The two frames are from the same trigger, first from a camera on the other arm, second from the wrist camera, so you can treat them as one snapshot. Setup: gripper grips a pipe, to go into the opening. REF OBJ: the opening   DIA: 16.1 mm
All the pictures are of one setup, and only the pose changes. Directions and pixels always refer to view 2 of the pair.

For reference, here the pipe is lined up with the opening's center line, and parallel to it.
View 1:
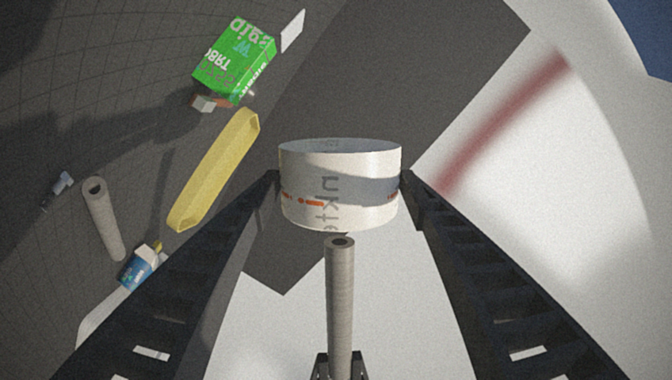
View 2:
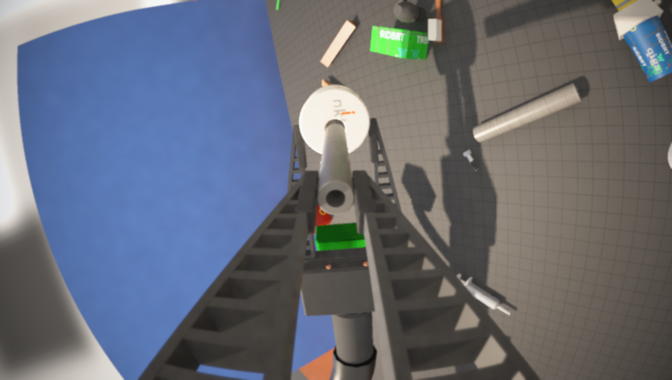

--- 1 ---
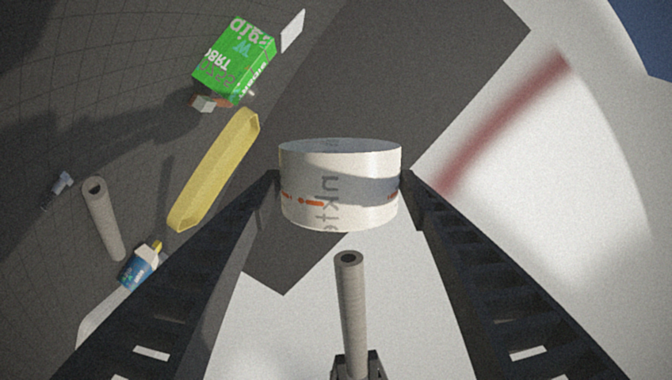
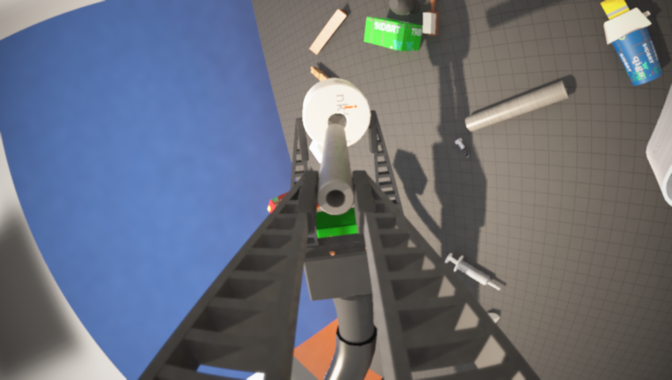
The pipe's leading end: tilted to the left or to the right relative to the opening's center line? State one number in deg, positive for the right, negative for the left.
+4
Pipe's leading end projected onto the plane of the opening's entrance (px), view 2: (332,124)
